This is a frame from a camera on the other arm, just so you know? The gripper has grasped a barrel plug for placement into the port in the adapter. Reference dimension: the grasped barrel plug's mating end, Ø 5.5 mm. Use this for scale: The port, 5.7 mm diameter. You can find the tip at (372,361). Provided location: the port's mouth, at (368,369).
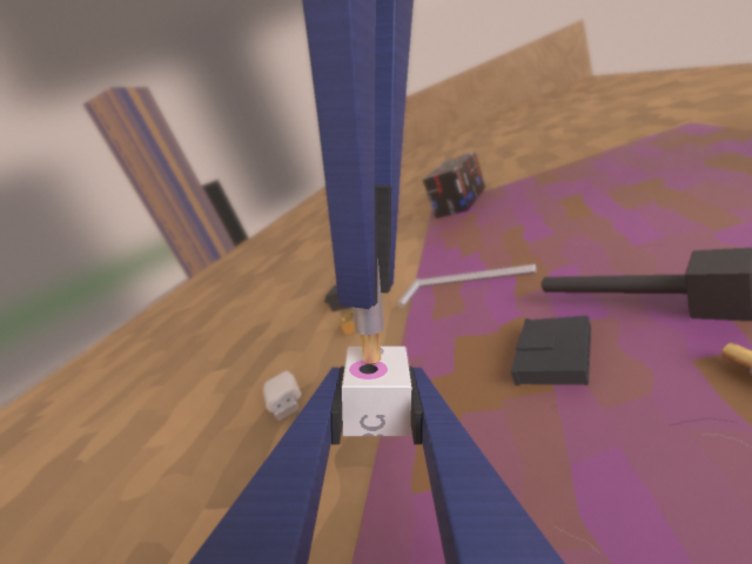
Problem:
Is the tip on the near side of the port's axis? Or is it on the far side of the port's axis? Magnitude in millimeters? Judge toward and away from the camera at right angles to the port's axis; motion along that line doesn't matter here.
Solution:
far side, 3.5 mm
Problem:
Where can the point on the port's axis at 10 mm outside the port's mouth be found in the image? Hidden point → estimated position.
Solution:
(368,338)
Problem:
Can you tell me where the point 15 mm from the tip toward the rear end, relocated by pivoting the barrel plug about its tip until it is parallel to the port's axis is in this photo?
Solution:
(372,314)
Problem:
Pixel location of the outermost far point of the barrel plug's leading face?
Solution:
(372,357)
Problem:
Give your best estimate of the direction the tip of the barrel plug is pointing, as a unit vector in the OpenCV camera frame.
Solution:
[0.08, 0.94, 0.34]
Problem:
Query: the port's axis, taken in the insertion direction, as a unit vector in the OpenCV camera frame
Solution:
[0.00, 0.95, 0.30]
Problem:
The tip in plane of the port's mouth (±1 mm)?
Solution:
yes
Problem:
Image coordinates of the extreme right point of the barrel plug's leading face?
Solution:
(379,360)
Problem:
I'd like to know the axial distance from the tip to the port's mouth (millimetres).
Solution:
0.7 mm
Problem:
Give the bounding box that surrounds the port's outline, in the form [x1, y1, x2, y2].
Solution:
[358, 364, 378, 374]
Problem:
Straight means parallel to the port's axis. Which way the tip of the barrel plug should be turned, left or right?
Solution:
It should be turned to the left.
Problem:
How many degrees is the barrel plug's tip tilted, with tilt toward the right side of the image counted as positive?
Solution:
5°
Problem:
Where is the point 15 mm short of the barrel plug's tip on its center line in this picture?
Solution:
(368,315)
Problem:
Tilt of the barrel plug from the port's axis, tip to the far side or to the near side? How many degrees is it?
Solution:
far side, 2°
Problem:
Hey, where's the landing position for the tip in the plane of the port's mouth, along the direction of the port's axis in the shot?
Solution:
(372,363)
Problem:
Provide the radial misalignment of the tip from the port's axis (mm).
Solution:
3.7 mm
